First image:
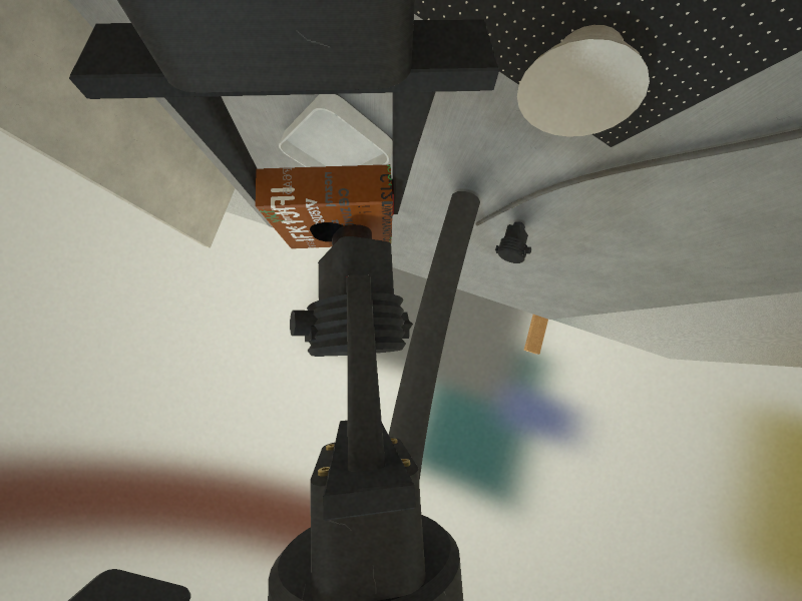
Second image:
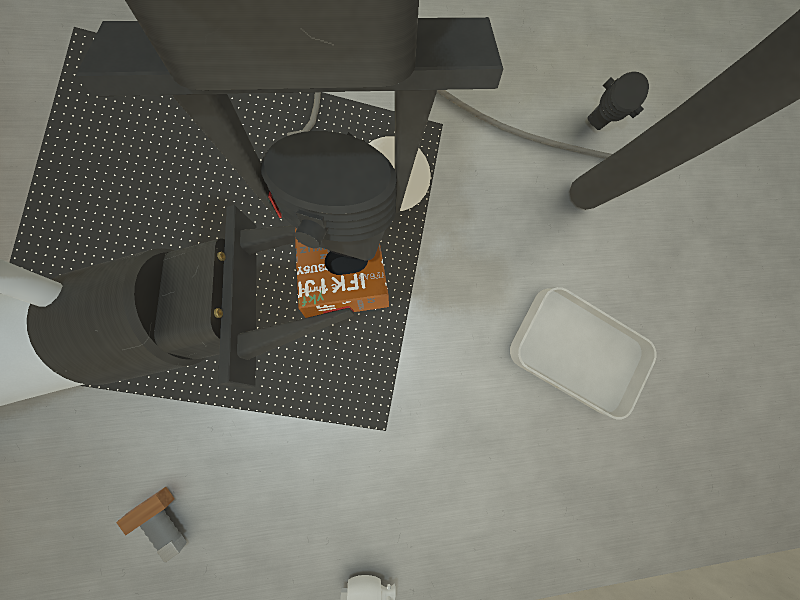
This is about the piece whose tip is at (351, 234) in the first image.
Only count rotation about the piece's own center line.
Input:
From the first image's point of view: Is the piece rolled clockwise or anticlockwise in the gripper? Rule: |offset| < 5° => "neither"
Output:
clockwise

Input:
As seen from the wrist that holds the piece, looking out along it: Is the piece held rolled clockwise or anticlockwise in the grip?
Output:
clockwise
